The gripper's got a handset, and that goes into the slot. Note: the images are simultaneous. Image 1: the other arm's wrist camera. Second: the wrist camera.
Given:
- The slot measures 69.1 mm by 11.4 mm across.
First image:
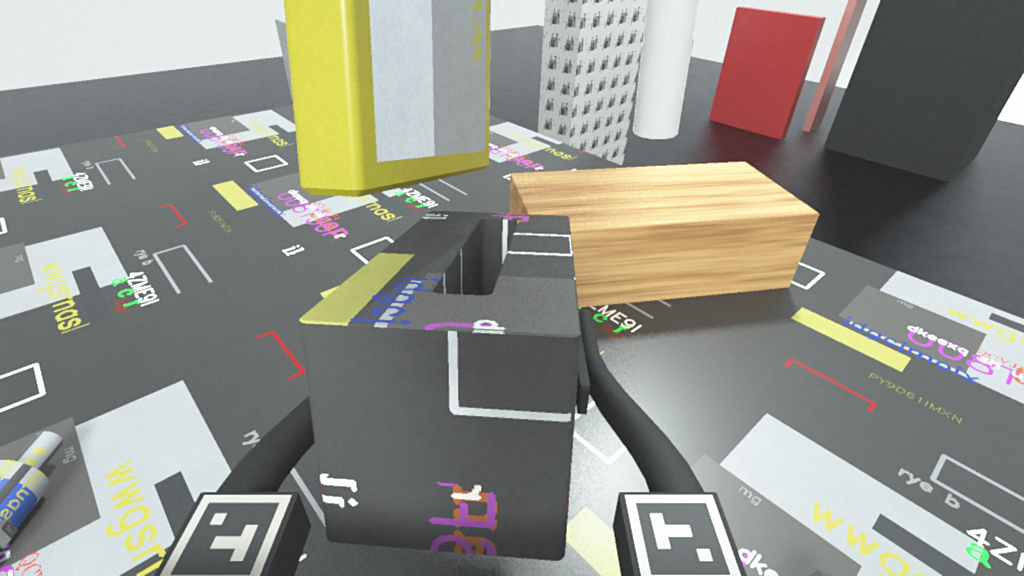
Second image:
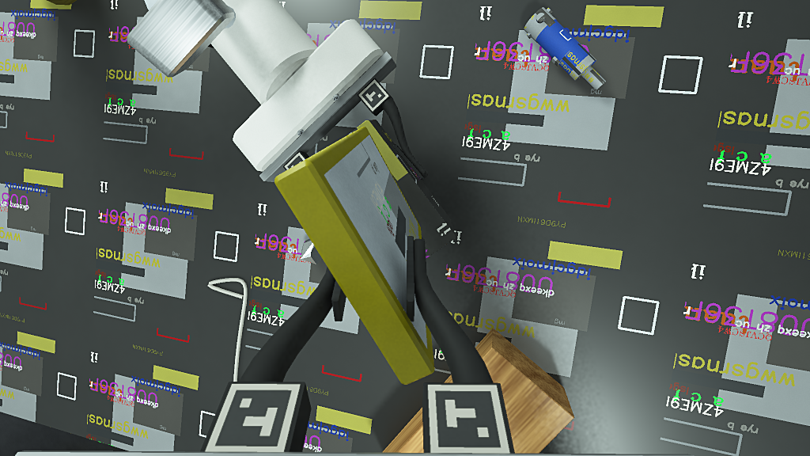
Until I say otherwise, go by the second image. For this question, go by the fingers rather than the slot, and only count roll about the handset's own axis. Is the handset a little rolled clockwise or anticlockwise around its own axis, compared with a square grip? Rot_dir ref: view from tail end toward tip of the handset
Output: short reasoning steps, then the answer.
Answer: Across its tip, its midline runs from (380, 186) to (392, 179)
Square in the fingers, that would run from (379, 182) to (393, 182)
So it's rolled about 28° anticlockwise
So: anticlockwise
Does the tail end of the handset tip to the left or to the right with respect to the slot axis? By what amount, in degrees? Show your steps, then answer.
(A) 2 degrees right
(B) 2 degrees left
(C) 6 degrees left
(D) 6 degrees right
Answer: Tip at (386, 182)
50 mm back along its center line: (381, 203)
If it were straight, that would be at (378, 199)
The difference has a component of 2.9 px to the right
At about 2.13 px/mm, that's 2.9 / 2.13 = 1.4 mm
Its tail end leans asin(1.4 / 50) = 2° that way, so its tip points to the left
So: A
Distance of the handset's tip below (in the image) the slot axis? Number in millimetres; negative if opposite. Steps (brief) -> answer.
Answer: Tip at (386, 182), slot at (387, 207)
Gap along the axis ≈ 18.2 mm
Pushed straight in, it lands at (388, 178)
Its miss has a component of 29.1 px toward the top of the picture
Scale that way ≈ 1.56 px/mm
Offset = 29.1 / 1.56 = 18.7 mm
So: -18.7
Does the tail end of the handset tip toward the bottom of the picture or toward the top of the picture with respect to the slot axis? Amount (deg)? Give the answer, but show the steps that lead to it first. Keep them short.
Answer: Tip at (386, 182)
50 mm back along its center line: (381, 203)
If it were straight, that would be at (378, 199)
The difference has a component of 3.6 px toward the bottom of the picture
At about 2.1 px/mm, that's 3.6 / 2.1 = 1.7 mm
Its tail end leans asin(1.7 / 50) = 2° that way, so its tip points toward the top of the picture
So: down, 2 degrees
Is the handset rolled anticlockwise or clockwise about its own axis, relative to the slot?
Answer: clockwise
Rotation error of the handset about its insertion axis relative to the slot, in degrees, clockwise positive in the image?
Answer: +9
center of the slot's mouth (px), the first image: (485, 246)
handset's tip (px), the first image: (420, 178)
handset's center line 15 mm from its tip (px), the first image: (418, 103)
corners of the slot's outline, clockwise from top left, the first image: (481, 217), (518, 218), (490, 295), (429, 292)
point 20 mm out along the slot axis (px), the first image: (485, 164)
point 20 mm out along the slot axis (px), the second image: (385, 214)
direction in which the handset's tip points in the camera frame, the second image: [0.00, -0.30, 0.96]
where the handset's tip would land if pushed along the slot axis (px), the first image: (423, 260)
